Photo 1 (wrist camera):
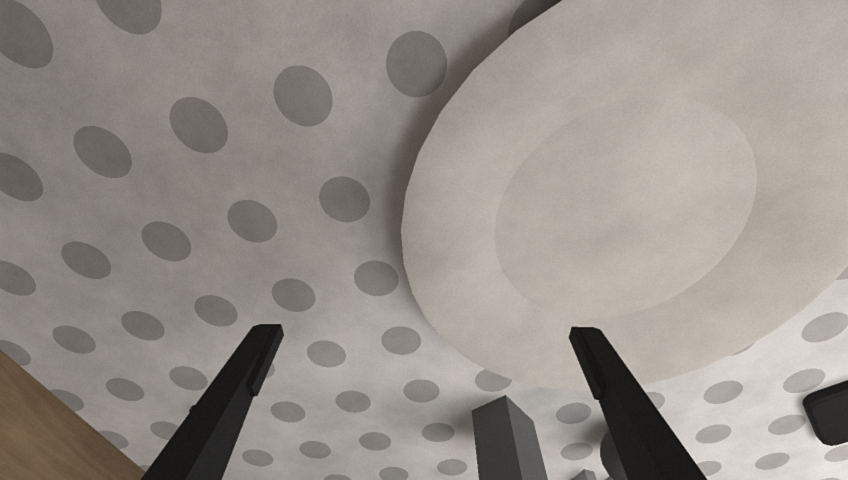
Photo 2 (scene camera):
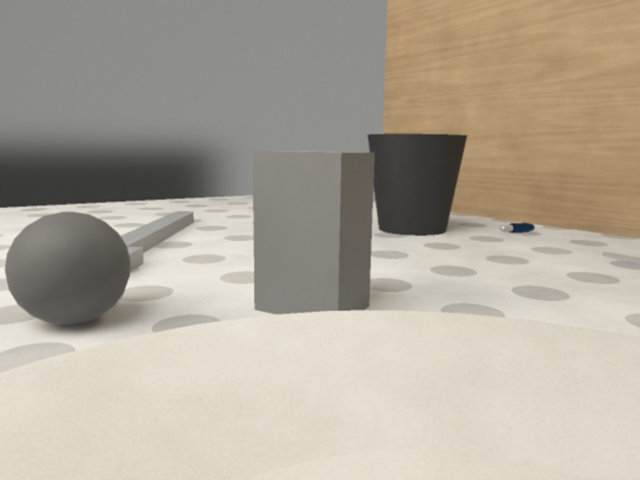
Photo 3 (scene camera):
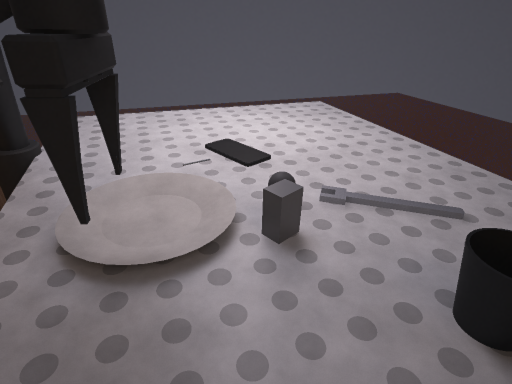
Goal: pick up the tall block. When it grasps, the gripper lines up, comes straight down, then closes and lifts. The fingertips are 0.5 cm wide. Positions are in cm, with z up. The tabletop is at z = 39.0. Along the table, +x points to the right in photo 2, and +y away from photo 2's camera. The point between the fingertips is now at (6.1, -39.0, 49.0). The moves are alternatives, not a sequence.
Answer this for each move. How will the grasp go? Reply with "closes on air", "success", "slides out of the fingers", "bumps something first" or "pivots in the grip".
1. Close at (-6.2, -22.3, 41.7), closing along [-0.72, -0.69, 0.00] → success
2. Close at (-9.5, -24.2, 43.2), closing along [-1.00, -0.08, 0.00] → bumps something first
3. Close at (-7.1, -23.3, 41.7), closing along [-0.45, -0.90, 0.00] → success
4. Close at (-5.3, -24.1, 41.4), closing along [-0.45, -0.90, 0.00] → success
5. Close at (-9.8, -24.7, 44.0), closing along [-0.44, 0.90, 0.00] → closes on air
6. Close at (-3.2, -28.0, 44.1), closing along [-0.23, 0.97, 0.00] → bumps something first
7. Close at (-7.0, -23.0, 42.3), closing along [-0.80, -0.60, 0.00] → success
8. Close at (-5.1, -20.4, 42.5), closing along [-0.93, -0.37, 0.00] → slides out of the fingers
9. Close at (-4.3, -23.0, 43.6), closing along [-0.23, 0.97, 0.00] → slides out of the fingers
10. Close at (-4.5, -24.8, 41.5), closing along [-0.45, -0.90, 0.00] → slides out of the fingers
